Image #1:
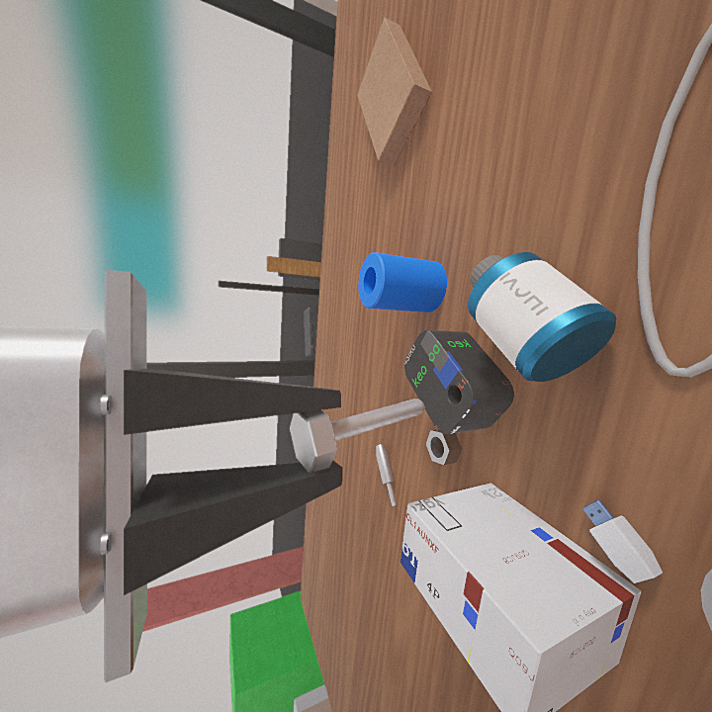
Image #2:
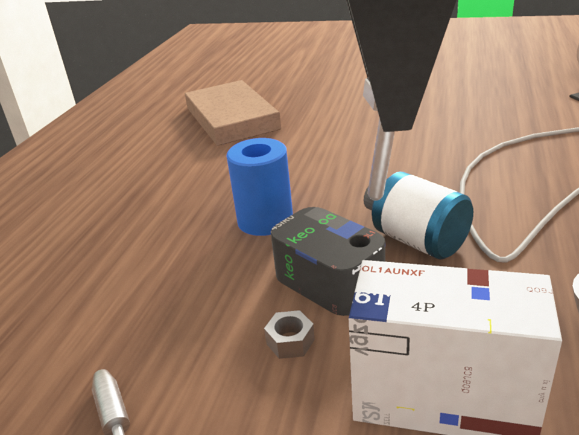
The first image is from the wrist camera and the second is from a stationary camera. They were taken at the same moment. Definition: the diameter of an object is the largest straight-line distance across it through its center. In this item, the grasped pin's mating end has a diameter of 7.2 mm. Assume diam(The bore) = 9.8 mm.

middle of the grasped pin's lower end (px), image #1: (422, 405)
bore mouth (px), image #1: (453, 394)
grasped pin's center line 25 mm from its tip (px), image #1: (377, 418)
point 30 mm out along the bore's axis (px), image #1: (403, 398)
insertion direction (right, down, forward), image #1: [0.91, -0.01, 0.42]
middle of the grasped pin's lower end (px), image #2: (374, 198)
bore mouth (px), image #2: (359, 241)
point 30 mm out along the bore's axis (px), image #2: (358, 187)
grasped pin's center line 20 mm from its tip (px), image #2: (380, 162)
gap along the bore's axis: 25 mm
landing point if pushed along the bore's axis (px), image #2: (375, 243)
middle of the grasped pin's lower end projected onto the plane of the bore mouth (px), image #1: (464, 401)

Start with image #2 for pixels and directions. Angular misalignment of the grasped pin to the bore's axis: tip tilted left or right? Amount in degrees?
left, 8 degrees

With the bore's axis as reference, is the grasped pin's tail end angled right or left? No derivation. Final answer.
right

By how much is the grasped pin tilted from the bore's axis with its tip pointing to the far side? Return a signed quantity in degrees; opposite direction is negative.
7

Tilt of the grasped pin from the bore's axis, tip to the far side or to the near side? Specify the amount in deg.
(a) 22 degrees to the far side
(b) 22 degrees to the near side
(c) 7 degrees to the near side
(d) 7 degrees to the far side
d

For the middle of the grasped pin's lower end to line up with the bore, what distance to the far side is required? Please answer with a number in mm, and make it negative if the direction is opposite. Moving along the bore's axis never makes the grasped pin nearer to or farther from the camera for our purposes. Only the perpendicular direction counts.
2

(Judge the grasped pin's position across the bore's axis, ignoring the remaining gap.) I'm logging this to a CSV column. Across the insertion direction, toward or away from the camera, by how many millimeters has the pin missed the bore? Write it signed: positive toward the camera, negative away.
2
